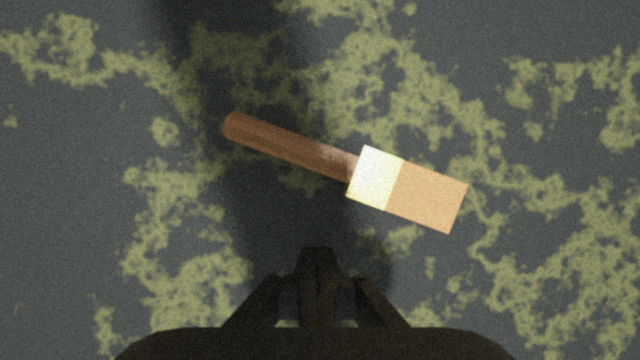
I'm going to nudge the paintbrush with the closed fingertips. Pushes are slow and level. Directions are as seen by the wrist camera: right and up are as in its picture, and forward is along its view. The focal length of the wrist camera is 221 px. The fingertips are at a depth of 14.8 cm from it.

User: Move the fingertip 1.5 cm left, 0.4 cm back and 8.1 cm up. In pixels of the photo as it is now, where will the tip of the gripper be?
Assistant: [293, 135]

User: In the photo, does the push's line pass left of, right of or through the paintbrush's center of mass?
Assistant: Left of it

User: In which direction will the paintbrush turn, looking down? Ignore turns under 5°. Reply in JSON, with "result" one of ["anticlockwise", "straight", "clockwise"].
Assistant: {"result": "clockwise"}
